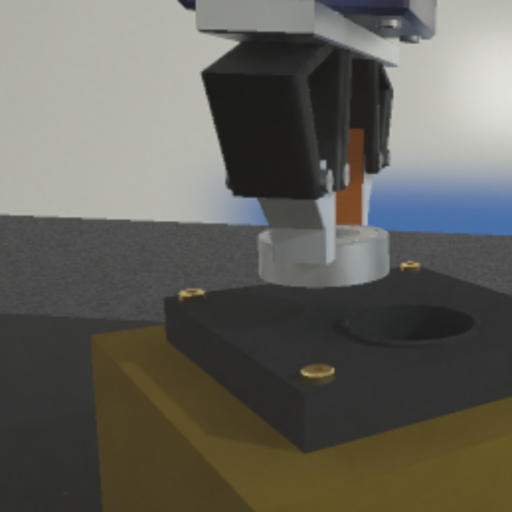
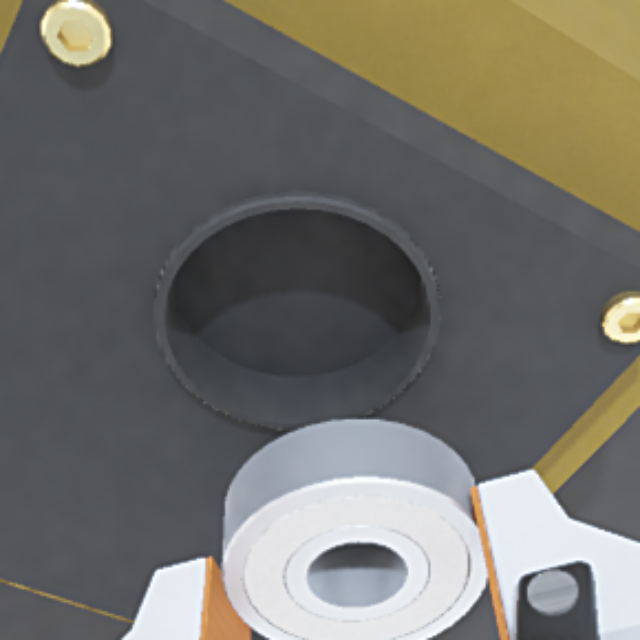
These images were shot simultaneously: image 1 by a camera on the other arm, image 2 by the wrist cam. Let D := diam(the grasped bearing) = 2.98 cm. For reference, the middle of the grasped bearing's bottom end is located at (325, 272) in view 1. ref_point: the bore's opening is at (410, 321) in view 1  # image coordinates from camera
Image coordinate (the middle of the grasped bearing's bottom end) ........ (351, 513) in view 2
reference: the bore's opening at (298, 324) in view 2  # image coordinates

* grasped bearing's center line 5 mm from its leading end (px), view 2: (354, 546)
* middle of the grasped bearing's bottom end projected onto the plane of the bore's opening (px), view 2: (346, 449)
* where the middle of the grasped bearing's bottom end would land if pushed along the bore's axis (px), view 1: (325, 317)
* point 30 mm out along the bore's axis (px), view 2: (302, 519)
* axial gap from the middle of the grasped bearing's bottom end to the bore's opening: 11.0 mm
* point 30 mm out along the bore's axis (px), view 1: (411, 194)

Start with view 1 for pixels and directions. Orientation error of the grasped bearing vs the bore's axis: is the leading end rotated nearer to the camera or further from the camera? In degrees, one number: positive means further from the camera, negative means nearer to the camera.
0

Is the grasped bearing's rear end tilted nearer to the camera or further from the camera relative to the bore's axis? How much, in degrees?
0 degrees

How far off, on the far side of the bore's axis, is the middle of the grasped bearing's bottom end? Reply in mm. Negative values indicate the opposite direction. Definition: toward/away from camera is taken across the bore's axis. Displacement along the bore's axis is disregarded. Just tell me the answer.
4.7
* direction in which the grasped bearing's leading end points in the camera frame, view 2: [-0.06, -0.60, 0.79]
